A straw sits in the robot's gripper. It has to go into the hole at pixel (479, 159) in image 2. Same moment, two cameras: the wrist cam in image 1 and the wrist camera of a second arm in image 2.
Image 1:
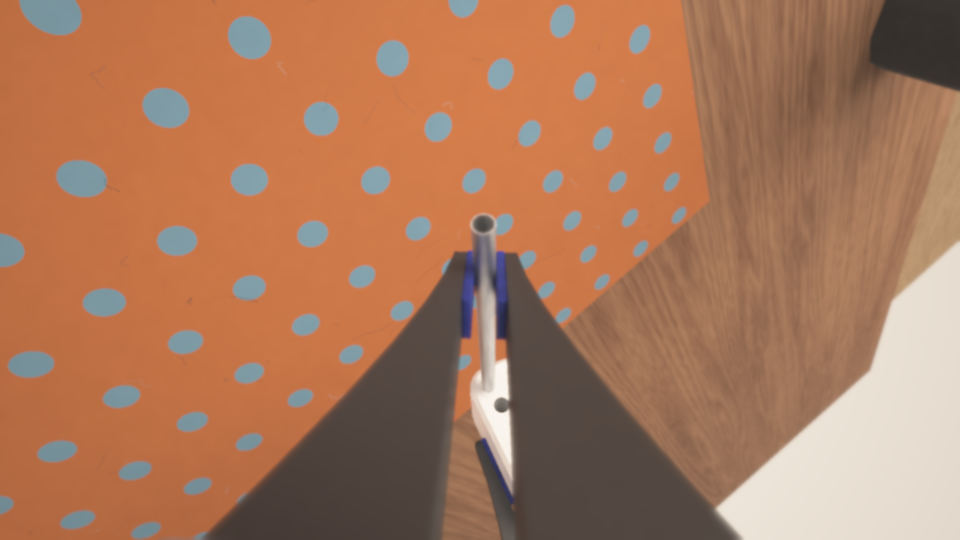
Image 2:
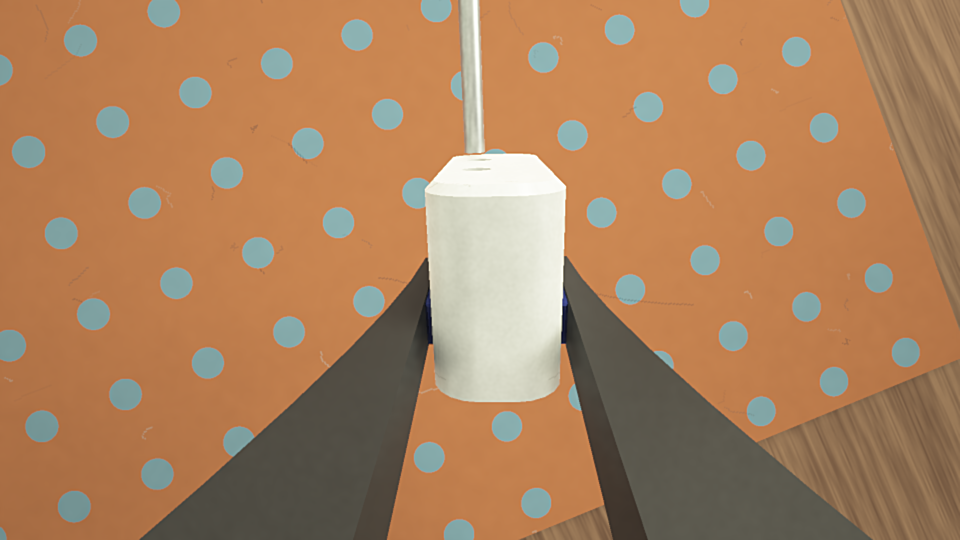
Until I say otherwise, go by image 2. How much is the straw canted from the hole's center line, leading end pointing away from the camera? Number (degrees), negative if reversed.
0
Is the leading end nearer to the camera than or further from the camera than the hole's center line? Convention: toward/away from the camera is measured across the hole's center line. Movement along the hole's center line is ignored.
further
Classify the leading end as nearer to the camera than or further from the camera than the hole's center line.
further
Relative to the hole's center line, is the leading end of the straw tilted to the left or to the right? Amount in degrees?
1° right
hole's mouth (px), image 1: [501, 405]
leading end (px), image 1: [488, 386]
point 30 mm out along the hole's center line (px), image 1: [504, 373]
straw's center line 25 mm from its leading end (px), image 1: [487, 358]
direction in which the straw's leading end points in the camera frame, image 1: [0.04, 0.51, 0.86]
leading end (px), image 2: [474, 152]
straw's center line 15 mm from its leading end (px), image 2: [471, 76]
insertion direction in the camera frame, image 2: [0.02, 0.95, 0.30]
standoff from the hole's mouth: 1.0 mm
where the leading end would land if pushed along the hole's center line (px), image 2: [474, 157]
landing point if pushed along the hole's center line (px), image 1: [488, 387]
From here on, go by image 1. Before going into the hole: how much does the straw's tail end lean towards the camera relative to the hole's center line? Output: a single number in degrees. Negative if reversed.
0
